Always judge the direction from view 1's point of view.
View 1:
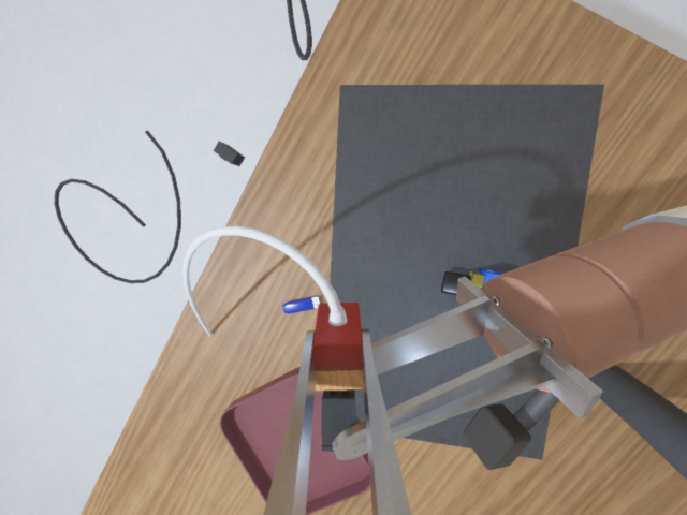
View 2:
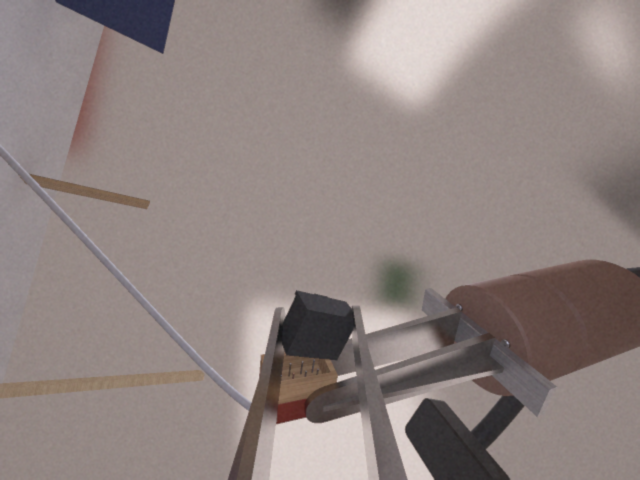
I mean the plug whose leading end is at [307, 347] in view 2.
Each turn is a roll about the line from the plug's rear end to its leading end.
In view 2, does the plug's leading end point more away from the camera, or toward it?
Away

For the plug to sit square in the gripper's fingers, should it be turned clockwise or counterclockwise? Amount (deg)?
Counterclockwise, 25 degrees

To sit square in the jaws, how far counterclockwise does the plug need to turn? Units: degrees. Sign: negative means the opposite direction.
25
